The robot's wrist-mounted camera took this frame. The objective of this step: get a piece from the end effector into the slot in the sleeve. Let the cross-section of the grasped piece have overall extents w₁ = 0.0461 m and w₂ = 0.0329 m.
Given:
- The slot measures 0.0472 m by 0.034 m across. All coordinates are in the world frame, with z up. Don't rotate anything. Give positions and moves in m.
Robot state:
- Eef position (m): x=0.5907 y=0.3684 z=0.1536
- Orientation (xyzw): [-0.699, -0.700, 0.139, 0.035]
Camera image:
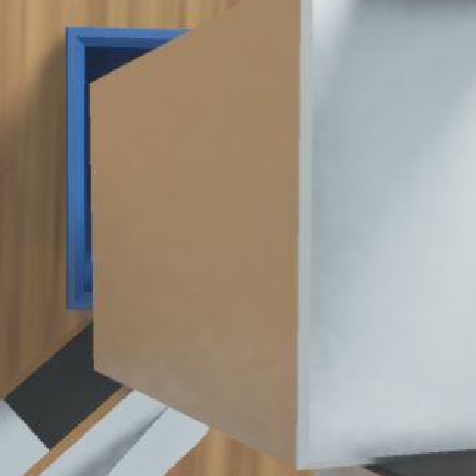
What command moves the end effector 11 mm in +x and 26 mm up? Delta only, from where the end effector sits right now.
x=0.0110 y=0.0000 z=0.0260

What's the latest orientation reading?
[-0.699, -0.700, 0.139, 0.035]
